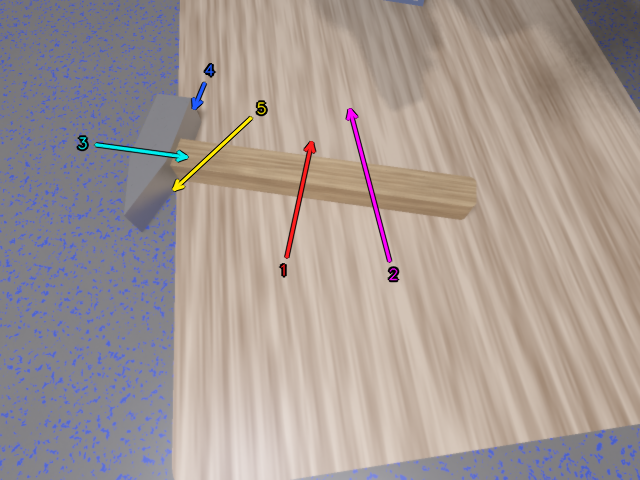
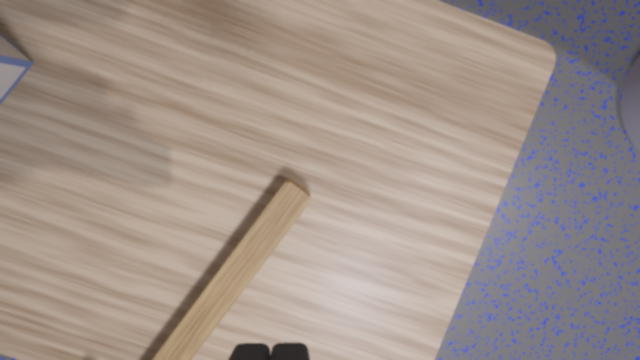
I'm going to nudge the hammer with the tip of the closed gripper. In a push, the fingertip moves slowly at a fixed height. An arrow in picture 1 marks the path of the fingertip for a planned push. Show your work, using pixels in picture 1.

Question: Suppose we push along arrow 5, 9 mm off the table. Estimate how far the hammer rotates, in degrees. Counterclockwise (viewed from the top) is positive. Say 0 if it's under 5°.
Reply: Center of mass: [181, 154]
Path: [250, 118] to [174, 189]
Looking along the push, its line passes 14 mm left of the center of mass.
Pushing on the left turns it clockwise.
Answer: -58
